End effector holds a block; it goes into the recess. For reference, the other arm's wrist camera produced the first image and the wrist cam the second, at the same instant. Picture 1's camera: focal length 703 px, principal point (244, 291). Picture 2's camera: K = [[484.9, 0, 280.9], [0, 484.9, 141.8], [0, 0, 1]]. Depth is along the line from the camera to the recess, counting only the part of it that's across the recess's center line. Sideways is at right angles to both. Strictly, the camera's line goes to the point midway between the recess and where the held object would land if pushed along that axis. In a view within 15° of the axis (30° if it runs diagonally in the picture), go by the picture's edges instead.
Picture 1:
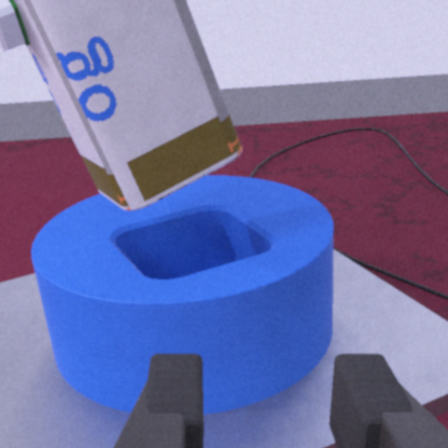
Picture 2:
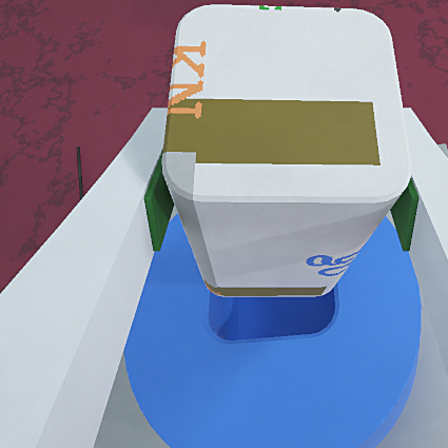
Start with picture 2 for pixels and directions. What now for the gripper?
Tilt the block's upper end 10° to the left and 14° further from the camera, pivoting on its tip. Move the block 7.9 mm to the left. Then slide it straight in.
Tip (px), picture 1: (168, 172)
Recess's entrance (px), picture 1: (190, 238)
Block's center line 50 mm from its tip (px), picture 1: (107, 32)
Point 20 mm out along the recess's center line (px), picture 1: (185, 188)
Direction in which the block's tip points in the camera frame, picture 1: [0.34, 0.82, 0.46]
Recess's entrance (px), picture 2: (269, 270)
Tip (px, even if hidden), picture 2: (270, 230)
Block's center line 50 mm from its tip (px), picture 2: (277, 171)
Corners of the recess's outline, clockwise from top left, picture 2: (212, 221), (326, 207), (337, 330), (205, 341)
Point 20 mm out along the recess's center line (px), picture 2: (256, 251)
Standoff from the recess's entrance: 28.8 mm
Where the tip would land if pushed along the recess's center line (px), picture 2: (286, 260)
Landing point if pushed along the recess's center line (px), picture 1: (177, 246)
